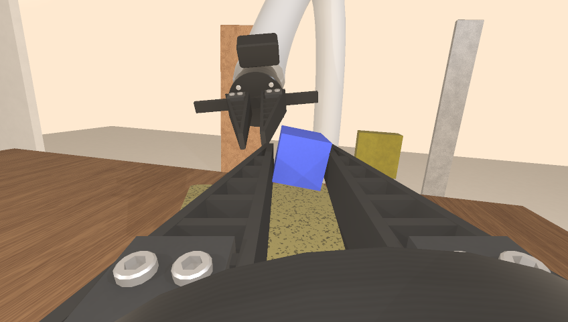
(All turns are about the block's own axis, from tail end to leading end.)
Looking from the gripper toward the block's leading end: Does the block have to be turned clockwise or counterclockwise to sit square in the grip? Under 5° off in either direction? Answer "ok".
counterclockwise
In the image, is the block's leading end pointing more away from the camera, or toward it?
away
